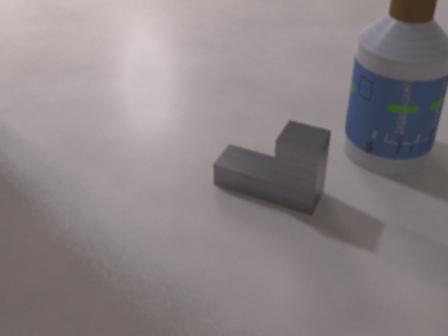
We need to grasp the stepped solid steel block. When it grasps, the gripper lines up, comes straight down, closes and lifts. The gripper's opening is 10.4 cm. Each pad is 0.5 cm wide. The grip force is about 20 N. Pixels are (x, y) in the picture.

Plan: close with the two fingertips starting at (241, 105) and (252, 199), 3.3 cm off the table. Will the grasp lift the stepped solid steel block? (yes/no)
no
